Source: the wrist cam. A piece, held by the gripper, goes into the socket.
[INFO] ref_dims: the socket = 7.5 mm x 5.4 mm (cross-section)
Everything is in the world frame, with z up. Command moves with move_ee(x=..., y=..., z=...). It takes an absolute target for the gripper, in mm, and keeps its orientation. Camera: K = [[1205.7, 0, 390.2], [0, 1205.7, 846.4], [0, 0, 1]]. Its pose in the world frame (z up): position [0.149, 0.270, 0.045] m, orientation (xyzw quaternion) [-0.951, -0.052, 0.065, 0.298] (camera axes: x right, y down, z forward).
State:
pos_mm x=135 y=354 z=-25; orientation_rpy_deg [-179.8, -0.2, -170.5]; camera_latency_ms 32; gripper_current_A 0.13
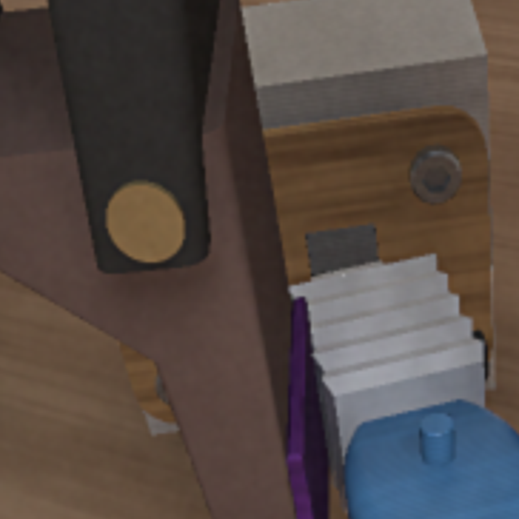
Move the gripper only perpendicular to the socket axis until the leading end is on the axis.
move_ee(x=135, y=354, z=-29)
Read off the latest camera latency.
32 ms
